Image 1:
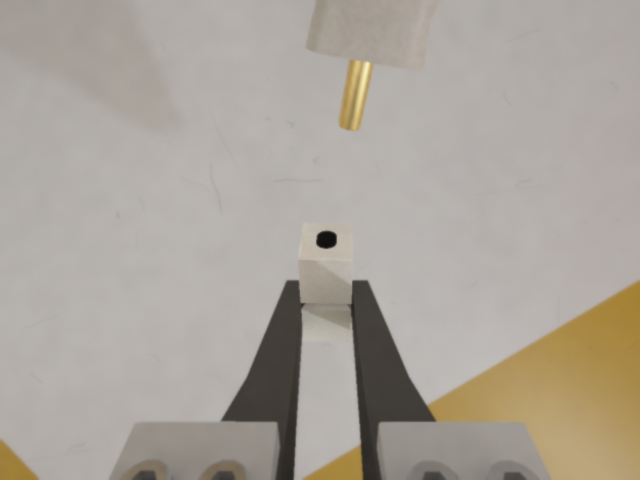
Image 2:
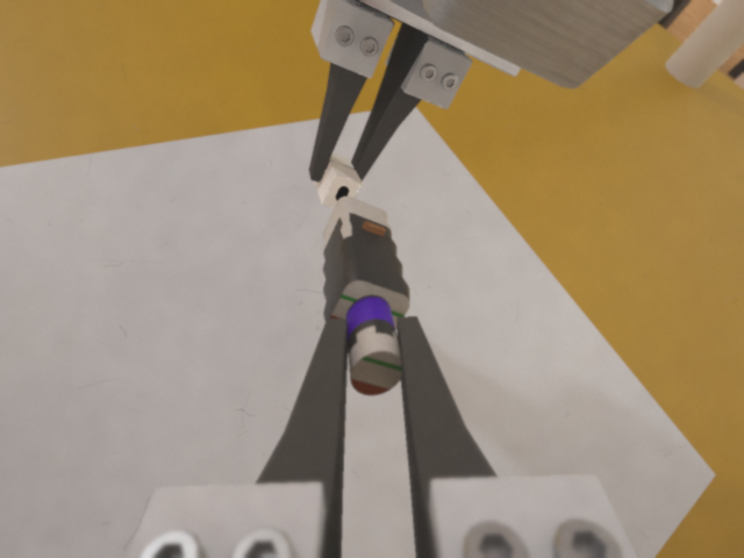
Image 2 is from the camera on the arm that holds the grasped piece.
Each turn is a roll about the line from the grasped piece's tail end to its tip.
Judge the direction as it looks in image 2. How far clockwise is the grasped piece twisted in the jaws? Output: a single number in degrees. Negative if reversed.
26.3
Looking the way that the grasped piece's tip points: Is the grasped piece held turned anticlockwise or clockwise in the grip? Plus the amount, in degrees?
26.3 deg clockwise
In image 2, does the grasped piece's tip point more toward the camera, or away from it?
Away
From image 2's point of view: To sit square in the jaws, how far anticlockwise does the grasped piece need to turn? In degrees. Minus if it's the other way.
26.3
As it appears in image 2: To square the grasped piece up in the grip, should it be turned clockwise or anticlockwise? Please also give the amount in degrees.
26.3 deg anticlockwise
